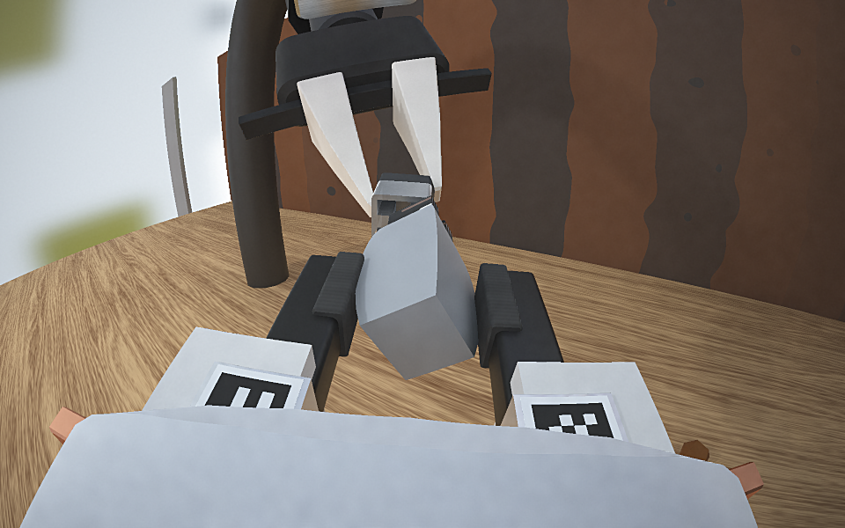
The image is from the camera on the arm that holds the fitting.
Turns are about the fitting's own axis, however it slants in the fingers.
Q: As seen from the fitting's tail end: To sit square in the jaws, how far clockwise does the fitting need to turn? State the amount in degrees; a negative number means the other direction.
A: 31
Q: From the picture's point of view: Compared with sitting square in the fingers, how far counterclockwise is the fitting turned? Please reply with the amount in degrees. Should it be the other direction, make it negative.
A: 31
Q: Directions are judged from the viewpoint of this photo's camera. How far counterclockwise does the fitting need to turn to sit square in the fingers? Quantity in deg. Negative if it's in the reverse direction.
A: -31
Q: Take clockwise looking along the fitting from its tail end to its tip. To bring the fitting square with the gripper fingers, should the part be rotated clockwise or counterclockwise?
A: clockwise
